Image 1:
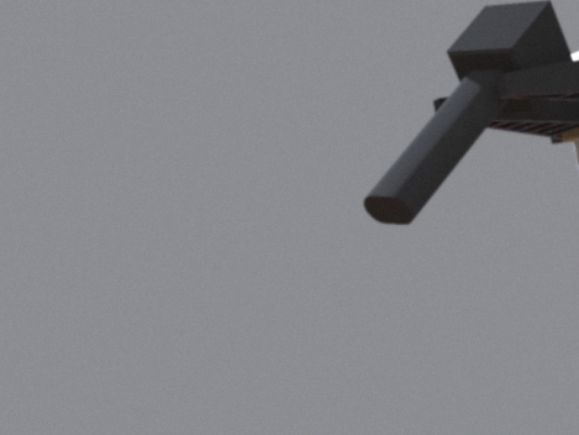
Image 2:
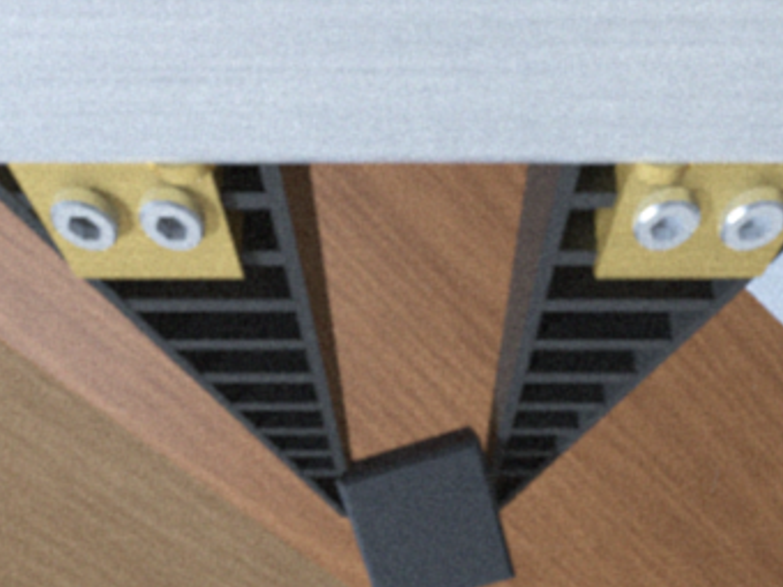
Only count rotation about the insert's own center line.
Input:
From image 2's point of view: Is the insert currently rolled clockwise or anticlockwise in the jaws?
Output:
Anticlockwise
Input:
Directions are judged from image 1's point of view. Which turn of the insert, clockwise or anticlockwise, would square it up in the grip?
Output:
Anticlockwise
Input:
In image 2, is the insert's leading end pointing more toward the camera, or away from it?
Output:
Away
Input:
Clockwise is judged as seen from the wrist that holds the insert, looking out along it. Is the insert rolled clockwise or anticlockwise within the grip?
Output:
Anticlockwise
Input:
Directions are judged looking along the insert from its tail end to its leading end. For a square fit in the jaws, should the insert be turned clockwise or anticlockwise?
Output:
Clockwise
